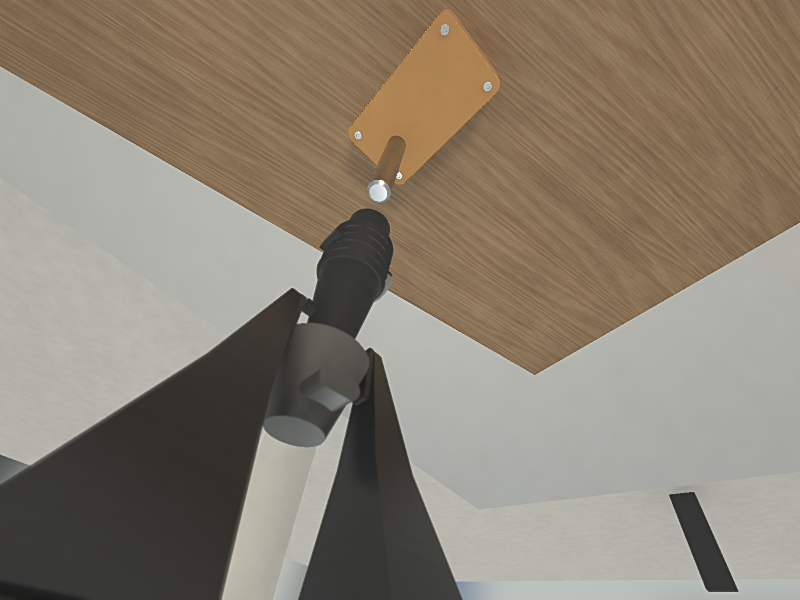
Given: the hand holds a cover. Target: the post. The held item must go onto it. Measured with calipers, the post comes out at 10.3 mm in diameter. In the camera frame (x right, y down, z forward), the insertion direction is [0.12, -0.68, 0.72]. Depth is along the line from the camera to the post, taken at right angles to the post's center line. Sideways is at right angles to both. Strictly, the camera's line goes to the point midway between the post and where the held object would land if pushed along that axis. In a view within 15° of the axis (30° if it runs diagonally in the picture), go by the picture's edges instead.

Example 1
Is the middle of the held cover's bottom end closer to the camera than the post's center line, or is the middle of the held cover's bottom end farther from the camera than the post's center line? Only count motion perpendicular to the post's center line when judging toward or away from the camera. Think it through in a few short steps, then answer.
Leading end at (369, 227), post at (378, 193)
Gap along the axis ≈ 25.0 mm
Pushed straight on, it lands at (380, 197)
Its miss has a component of 2.8 px farther from the camera
Scale that way ≈ 2.16 px/mm
Offset = 2.8 / 2.16 = 1.3 mm
Answer: Farther

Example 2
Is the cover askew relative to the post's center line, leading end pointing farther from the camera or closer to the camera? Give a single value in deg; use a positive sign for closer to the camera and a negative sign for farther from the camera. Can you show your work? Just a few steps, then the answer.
If it were straight, the cover would be seen about 33° from end-on
It's seen about 33° from end-on
Its rear end leans 33 - 33 = 0°
Answer: 0

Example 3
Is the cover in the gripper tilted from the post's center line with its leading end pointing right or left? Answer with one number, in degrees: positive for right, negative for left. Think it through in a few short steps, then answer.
Leading end at (369, 227)
50 mm back along its center line: (334, 321)
If it were straight, that would be at (334, 321)
The difference has a component of 0.0 px left
At about 3.71 px/mm, that's 0.0 / 3.71 = 0.0 mm
Its rear end leans asin(0.0 / 50) = 0° that way
Answer: 0
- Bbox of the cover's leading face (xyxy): [349, 208, 390, 245]
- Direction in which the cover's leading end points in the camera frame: [0.12, -0.68, 0.72]
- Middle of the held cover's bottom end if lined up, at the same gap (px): (366, 223)
